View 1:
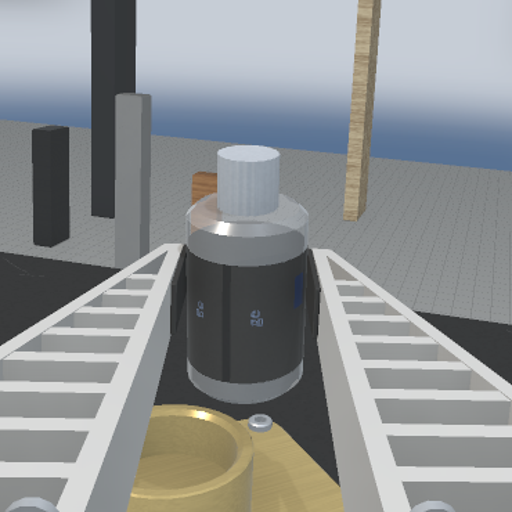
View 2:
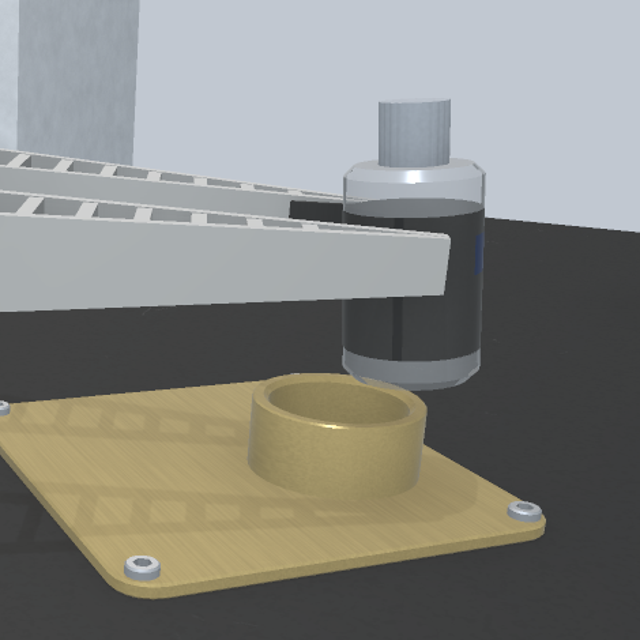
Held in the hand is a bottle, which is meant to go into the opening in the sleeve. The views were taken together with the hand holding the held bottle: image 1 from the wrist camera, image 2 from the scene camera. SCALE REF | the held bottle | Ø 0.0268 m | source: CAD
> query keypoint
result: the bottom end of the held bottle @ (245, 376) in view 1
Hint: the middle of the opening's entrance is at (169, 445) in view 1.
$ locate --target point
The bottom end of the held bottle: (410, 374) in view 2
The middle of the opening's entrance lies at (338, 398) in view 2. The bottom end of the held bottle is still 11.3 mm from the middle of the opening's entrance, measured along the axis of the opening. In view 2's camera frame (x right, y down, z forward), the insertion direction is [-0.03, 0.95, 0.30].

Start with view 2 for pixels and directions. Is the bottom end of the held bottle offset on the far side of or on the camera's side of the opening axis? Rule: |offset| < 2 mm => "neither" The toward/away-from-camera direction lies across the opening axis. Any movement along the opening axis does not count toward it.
camera's side
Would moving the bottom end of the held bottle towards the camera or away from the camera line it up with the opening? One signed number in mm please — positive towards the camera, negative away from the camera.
-14.3
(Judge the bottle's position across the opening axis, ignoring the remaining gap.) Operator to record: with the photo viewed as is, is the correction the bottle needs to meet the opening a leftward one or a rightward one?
Leftward
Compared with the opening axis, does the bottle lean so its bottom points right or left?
right
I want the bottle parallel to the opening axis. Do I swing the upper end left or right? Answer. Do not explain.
right
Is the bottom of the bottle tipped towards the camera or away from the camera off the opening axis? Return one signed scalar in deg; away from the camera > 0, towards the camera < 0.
-1
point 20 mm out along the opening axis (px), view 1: (170, 362)
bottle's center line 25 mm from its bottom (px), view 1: (246, 278)
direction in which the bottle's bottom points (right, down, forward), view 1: [-0.04, 0.95, 0.30]
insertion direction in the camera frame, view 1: [-0.06, 0.98, 0.21]
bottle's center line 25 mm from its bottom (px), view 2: (412, 252)
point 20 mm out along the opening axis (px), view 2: (347, 310)
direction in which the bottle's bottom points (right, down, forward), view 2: [0.05, 0.96, 0.26]
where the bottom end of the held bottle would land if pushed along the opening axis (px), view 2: (404, 426)
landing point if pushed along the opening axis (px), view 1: (243, 419)
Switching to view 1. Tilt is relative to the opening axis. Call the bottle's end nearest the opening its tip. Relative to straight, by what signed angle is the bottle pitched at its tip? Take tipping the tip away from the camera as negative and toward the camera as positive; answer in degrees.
-5°
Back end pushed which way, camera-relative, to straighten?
Away from the camera.
